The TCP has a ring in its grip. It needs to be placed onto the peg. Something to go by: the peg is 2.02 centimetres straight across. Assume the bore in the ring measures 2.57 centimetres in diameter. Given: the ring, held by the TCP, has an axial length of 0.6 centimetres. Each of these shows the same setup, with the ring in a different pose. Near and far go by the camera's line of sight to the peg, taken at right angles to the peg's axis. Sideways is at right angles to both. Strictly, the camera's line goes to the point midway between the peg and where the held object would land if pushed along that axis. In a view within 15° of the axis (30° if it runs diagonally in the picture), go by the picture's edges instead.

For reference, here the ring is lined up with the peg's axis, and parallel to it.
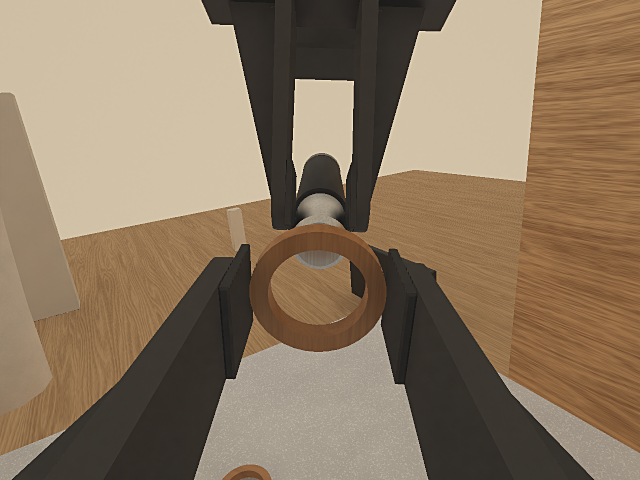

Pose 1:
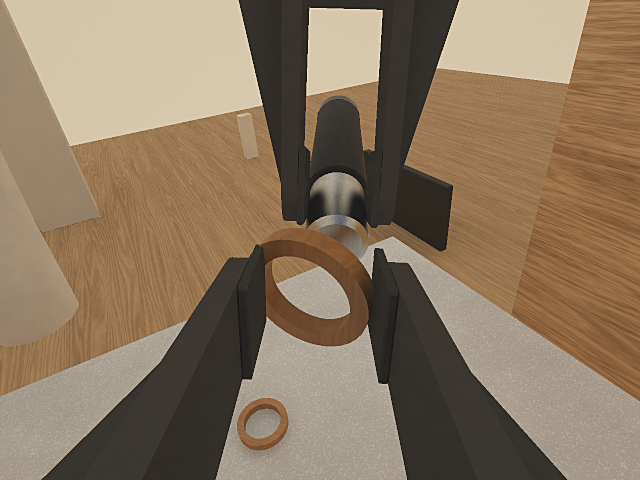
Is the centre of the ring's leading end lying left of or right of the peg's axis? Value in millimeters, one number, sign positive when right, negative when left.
-6.0
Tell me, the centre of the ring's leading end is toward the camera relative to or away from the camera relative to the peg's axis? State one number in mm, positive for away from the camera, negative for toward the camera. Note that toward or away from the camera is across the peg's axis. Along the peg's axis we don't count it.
0.4
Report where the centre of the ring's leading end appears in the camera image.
(313,283)
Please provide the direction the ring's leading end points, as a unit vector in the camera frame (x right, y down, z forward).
[0.41, -0.53, 0.74]

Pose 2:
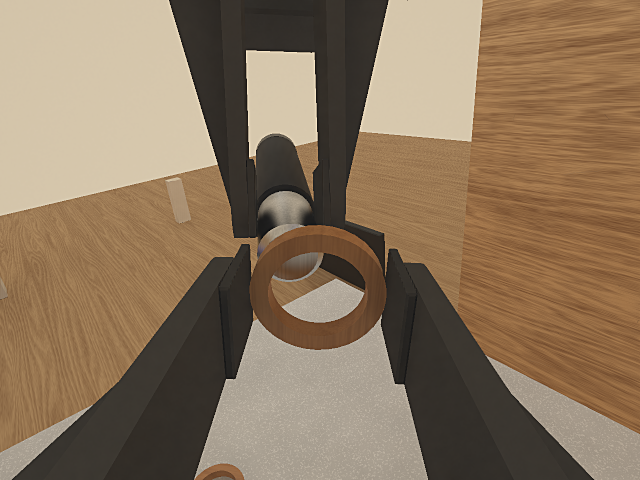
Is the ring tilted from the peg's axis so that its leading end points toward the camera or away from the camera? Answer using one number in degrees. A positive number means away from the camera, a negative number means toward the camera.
3
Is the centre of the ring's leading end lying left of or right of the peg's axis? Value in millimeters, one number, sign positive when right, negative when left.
6.1
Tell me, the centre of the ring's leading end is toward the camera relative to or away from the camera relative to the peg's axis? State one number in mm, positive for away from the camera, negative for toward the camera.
2.2
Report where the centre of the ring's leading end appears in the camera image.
(318,284)
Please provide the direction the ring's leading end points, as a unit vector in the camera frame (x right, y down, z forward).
[0.02, -0.43, 0.90]

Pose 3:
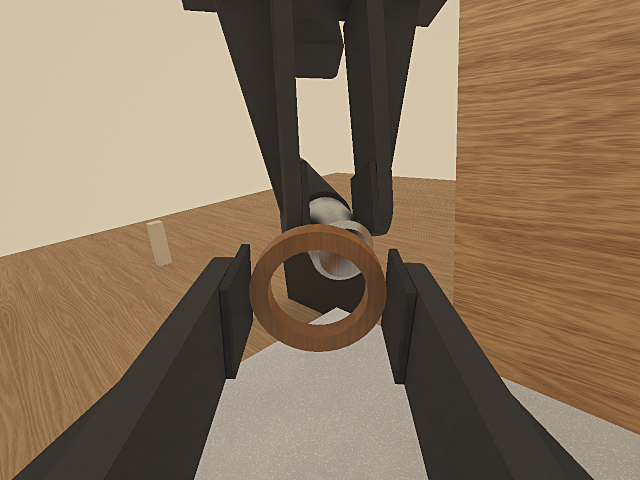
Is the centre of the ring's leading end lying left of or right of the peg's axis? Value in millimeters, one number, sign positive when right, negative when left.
-11.0
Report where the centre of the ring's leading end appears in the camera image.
(318,284)
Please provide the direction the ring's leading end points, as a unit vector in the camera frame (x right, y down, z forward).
[0.01, -0.37, 0.93]

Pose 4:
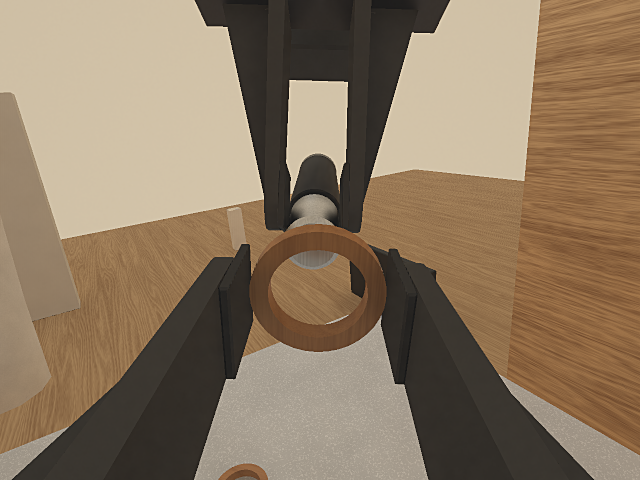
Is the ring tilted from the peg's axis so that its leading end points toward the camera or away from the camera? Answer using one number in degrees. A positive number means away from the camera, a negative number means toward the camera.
0
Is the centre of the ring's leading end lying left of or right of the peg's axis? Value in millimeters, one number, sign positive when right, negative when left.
2.5
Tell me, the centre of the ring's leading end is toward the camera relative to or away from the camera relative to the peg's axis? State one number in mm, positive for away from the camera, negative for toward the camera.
-0.8
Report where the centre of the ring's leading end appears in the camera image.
(318,284)
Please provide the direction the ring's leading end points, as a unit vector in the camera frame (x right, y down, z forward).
[0.01, -0.37, 0.93]

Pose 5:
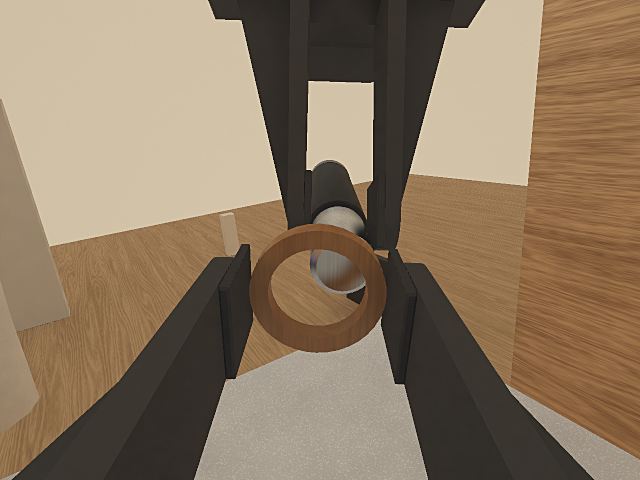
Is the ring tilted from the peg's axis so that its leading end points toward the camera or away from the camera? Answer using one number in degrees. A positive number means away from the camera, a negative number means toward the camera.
1
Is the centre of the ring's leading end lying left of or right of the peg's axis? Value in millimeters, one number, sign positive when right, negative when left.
-7.6
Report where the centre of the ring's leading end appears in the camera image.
(318,285)
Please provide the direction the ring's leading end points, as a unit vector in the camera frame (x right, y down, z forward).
[0.02, -0.35, 0.94]

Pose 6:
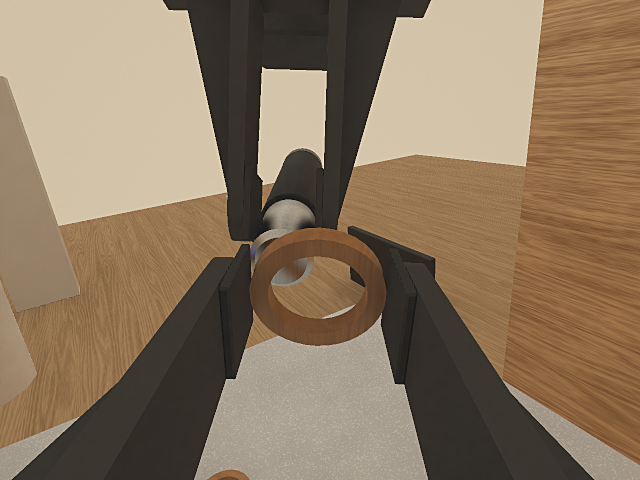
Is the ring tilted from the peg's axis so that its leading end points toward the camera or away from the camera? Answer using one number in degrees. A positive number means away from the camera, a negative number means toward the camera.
-7
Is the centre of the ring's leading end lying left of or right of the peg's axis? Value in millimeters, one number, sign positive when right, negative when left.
11.5
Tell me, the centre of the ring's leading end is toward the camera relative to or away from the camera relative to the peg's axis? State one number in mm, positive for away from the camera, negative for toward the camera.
-2.4
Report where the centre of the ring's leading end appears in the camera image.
(318,283)
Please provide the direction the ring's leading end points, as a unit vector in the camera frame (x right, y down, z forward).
[0.02, -0.52, 0.85]
